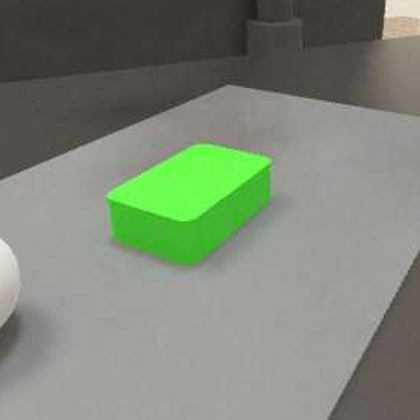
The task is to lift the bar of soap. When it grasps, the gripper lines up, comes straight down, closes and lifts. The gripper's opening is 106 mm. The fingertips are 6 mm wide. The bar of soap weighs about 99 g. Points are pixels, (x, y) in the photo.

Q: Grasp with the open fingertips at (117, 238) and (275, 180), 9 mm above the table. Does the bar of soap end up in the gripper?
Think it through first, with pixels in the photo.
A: Way in: clear.
The fingers overlap it by 17 mm from their tips.
Width at the pads: 93 mm
Once gripped, the pads press on it about 10° from head-on.
Weight: about 99 g
Center of mass: (196, 196), 7 mm horizontally from the middle of where it's gripped
The pads can hold that.
Answer: Yes
